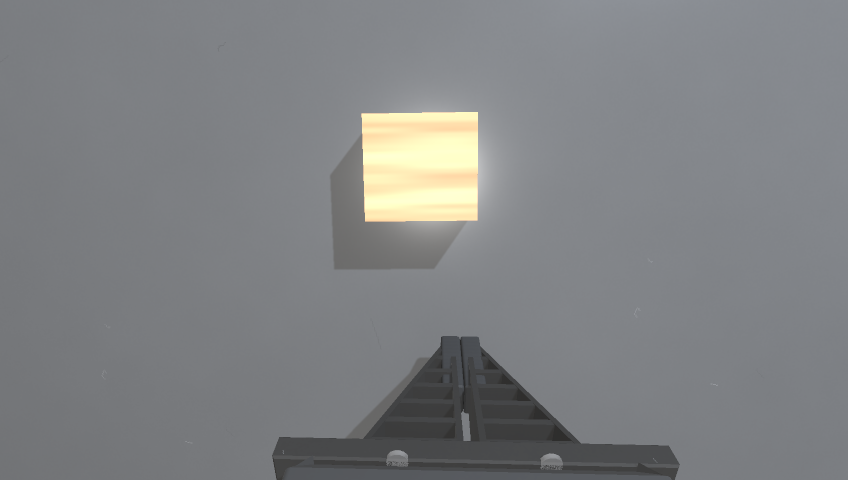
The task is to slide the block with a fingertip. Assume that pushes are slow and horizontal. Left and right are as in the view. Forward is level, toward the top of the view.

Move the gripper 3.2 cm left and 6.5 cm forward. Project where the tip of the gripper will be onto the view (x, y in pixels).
(362, 156)

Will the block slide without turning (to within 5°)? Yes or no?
No
